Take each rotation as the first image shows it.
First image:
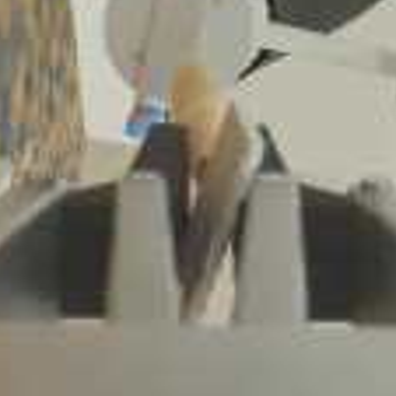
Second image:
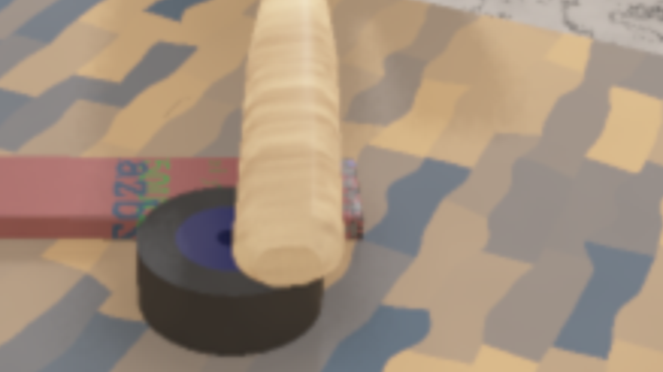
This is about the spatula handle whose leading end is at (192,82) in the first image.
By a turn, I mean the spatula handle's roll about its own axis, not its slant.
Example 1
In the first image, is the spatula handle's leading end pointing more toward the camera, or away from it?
Away
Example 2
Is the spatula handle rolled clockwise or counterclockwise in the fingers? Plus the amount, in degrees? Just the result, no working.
Clockwise, 19°
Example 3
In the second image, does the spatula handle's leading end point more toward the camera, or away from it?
Toward
